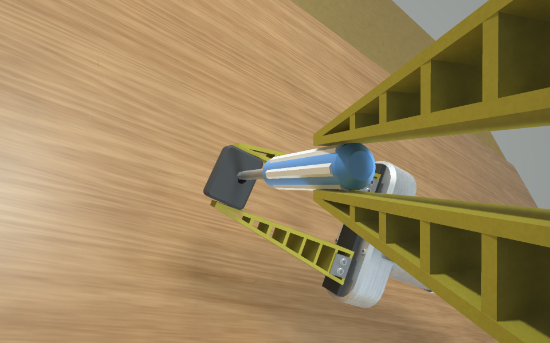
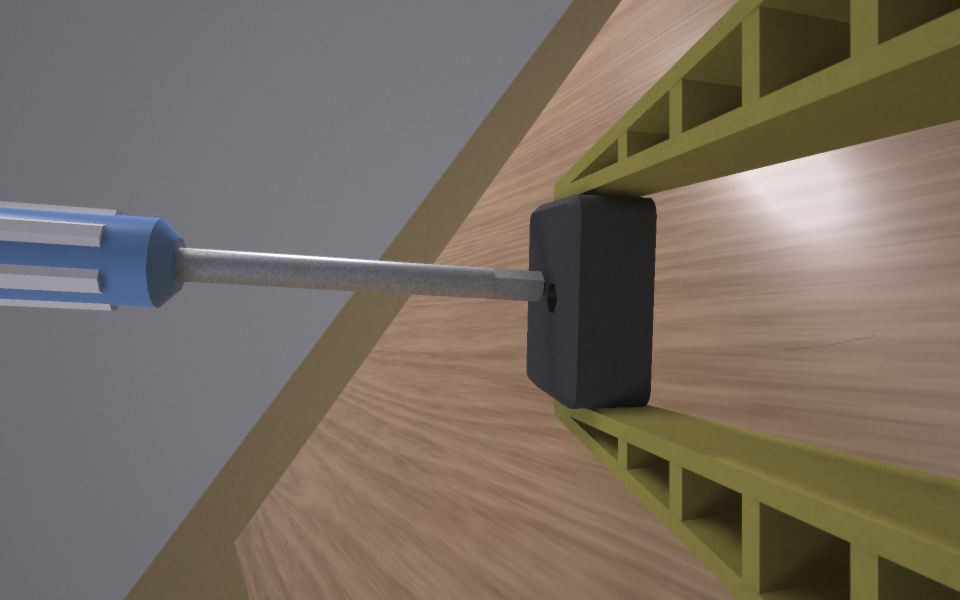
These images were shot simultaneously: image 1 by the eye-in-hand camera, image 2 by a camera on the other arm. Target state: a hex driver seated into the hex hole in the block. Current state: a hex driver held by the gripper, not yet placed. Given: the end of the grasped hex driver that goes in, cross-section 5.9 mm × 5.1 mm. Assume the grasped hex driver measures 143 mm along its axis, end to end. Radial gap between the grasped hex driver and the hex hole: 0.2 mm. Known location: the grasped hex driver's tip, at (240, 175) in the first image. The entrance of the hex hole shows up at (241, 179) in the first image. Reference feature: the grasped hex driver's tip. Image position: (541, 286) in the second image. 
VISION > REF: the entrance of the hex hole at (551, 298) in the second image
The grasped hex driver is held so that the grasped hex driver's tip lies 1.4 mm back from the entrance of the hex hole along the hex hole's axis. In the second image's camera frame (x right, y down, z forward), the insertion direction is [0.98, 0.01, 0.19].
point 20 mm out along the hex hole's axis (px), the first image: (249, 180)
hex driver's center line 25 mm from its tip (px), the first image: (251, 174)
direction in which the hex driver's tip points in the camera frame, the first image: [-0.35, 0.03, 0.93]
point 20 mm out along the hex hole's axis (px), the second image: (448, 297)
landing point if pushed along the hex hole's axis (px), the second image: (548, 286)
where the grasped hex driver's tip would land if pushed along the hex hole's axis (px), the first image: (240, 175)

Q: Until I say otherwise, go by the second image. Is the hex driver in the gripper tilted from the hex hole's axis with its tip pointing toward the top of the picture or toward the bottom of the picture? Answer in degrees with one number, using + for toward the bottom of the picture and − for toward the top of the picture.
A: 3

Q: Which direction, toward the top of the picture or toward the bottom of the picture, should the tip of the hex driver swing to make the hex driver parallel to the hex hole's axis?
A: up

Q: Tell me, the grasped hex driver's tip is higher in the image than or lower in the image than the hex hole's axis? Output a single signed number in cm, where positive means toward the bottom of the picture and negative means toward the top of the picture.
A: -0.22

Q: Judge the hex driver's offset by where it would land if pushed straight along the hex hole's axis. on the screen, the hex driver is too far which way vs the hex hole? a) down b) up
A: b

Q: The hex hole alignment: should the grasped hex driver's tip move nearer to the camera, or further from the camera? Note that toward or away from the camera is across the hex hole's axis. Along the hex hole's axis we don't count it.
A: nearer

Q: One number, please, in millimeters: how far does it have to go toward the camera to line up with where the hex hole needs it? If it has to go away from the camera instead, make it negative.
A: +2.0 mm
